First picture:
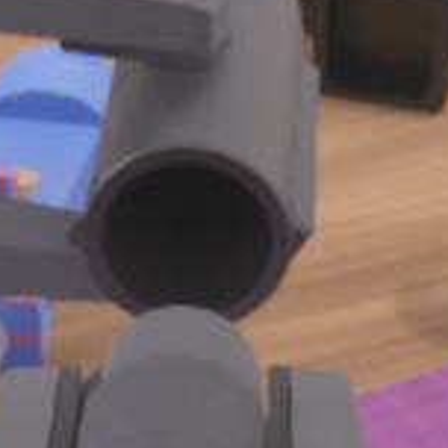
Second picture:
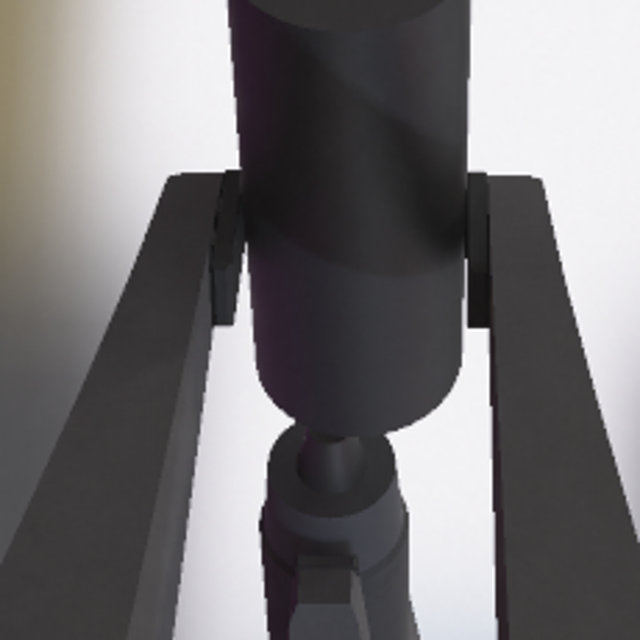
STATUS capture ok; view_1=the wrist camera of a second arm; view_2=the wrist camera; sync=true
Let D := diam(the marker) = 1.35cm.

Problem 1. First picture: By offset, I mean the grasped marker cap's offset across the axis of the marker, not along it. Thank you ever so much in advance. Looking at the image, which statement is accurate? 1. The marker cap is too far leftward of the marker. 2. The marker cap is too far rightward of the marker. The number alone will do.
1

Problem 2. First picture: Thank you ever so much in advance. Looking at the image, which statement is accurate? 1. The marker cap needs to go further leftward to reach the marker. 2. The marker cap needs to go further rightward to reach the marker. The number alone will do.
2

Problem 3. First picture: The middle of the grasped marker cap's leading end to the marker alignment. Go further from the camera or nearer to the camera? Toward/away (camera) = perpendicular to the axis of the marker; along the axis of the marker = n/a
Further

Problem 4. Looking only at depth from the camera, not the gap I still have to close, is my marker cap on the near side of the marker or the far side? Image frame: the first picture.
It's on the near side.

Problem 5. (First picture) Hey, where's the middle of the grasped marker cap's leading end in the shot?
(186, 240)

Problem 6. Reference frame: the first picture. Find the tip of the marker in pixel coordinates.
(186, 335)

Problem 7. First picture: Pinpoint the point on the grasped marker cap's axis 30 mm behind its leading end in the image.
(204, 96)

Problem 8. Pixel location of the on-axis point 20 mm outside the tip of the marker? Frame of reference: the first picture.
(199, 224)

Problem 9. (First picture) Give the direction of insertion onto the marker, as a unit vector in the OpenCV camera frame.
[-0.03, 0.49, -0.87]

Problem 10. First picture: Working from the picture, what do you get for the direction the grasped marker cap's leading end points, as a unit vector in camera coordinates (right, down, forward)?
[-0.03, 0.49, -0.87]

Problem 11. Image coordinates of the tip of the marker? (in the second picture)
(330, 426)

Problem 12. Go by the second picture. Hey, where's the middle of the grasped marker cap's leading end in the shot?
(359, 355)

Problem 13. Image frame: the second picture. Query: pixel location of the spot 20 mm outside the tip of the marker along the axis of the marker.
(324, 286)

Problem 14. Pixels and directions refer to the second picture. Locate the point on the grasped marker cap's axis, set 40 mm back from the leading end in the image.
(350, 24)

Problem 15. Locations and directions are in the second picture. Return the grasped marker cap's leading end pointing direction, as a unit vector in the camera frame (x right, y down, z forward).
[-0.01, 0.71, 0.70]

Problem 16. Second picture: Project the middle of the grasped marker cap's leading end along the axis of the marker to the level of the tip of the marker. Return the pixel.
(361, 432)

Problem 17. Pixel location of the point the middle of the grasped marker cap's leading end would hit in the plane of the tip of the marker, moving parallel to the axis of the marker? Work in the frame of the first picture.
(178, 305)
